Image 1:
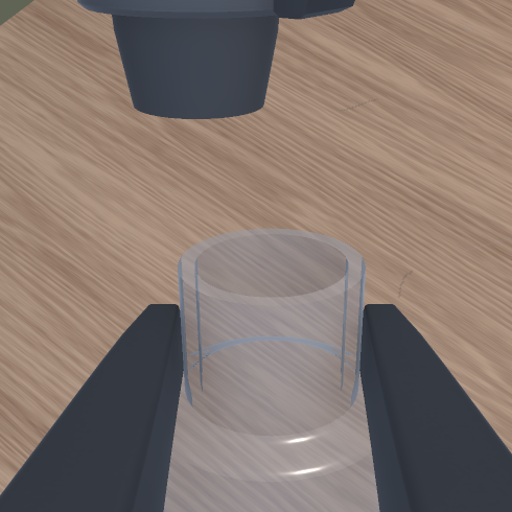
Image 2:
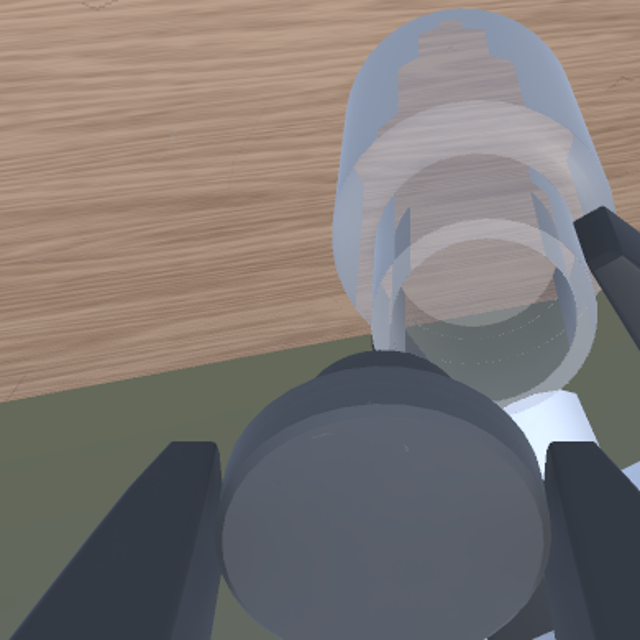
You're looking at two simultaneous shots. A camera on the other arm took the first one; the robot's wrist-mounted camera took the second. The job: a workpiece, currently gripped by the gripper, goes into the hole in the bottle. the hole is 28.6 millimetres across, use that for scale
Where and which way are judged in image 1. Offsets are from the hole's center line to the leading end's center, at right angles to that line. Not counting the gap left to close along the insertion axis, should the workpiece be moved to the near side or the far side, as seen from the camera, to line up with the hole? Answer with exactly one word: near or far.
near

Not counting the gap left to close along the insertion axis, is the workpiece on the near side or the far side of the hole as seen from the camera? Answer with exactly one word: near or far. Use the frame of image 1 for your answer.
far

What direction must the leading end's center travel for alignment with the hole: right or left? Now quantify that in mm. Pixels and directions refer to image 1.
12.6 mm right

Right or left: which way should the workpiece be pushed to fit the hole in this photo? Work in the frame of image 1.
It should be pushed to the right.
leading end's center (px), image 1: (199, 103)
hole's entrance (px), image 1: (271, 262)
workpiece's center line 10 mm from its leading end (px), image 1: (197, 45)
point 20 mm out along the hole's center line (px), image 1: (271, 157)
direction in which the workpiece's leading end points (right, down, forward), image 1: [-0.01, 0.90, 0.44]
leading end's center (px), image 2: (383, 425)
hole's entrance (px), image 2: (484, 324)
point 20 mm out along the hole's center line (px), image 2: (492, 392)
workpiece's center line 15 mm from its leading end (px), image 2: (383, 492)
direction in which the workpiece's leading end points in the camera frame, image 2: [-0.01, -0.56, 0.83]
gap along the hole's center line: 27.7 mm
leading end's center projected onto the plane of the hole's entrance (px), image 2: (385, 325)
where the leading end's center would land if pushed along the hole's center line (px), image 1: (205, 246)
